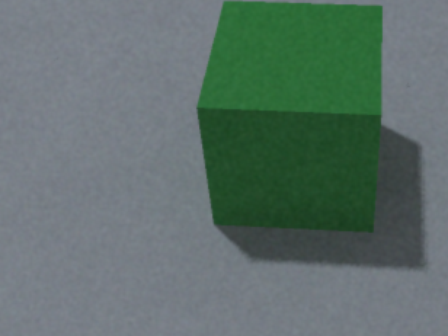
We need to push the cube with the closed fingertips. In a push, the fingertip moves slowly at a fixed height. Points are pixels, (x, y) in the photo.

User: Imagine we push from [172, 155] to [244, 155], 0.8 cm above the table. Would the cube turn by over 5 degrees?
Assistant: No
